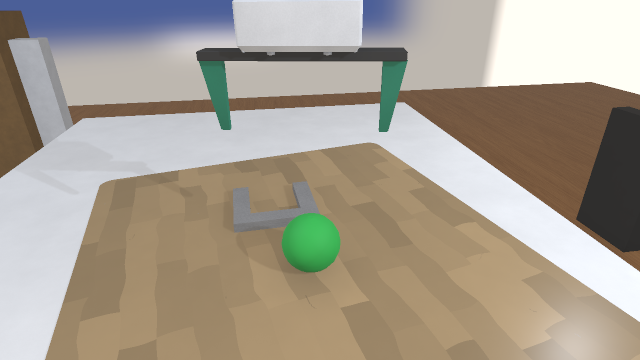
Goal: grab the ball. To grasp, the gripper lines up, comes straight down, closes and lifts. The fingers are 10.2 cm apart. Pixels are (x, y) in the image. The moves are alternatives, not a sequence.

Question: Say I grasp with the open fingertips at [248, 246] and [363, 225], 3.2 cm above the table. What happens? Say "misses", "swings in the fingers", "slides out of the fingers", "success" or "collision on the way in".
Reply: success

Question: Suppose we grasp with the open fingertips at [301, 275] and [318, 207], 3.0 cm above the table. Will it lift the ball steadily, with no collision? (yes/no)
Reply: yes

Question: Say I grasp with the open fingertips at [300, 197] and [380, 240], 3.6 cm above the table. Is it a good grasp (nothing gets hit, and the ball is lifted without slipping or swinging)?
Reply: No
